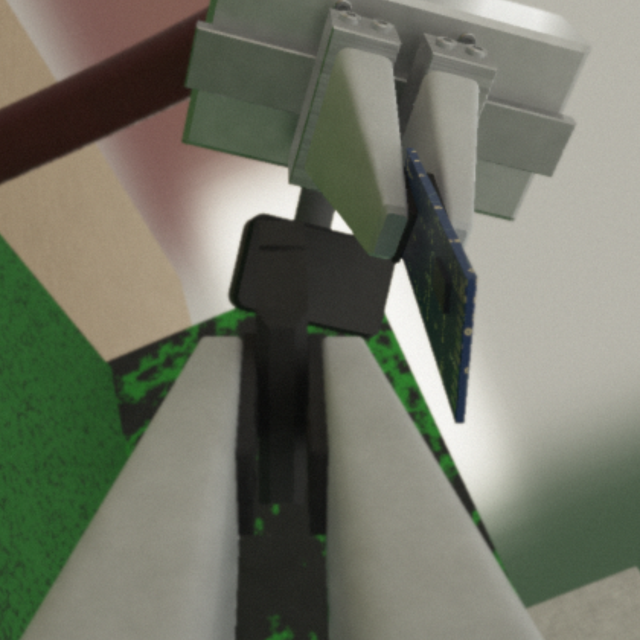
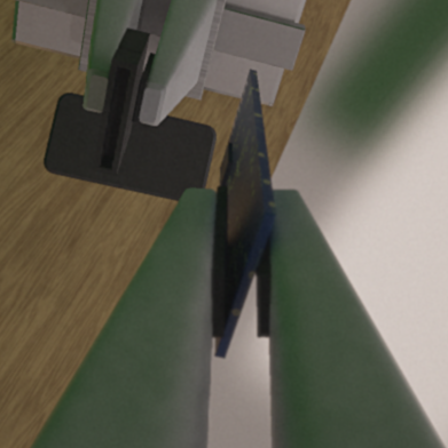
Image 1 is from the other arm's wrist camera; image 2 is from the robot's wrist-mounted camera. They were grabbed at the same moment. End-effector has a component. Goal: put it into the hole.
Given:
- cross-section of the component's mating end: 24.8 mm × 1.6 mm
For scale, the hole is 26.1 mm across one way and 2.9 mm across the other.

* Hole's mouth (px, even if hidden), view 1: x=281, y=314
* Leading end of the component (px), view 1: x=465, y=354
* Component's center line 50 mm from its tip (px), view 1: x=417, y=230
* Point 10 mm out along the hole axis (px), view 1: x=281, y=280
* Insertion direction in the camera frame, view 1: [0.00, 0.52, -0.85]
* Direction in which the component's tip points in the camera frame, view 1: [0.00, 0.45, -0.89]
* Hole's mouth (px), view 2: x=114, y=120
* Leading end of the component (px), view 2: x=237, y=120
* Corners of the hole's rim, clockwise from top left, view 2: x=117, y=66, x=130, y=69, x=111, y=169, x=99, y=166
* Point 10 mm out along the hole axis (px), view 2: x=106, y=140
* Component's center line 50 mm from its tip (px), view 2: x=241, y=232
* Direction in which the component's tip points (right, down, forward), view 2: [-0.04, -0.43, 0.90]
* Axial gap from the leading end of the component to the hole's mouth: 2.0 mm
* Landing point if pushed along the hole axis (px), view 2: x=237, y=116
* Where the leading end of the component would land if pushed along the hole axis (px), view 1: x=468, y=362
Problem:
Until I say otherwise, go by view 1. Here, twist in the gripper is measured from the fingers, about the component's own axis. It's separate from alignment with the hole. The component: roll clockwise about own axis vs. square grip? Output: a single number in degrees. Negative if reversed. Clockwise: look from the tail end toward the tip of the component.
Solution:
15.5
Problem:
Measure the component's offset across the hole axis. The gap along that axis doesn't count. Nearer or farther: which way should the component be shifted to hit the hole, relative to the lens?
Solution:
Nearer
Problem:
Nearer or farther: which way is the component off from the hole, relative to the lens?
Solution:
Farther
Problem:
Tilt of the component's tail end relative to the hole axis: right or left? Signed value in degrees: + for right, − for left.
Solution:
-1.1
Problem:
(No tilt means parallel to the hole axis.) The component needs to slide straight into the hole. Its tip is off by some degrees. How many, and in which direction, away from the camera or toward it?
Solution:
4.4 degrees, toward the camera.
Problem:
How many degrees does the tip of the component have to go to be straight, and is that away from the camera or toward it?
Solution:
4.4°, away from the camera
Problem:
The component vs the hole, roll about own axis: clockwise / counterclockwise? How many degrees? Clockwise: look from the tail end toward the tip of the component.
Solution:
Clockwise, 1.3 degrees
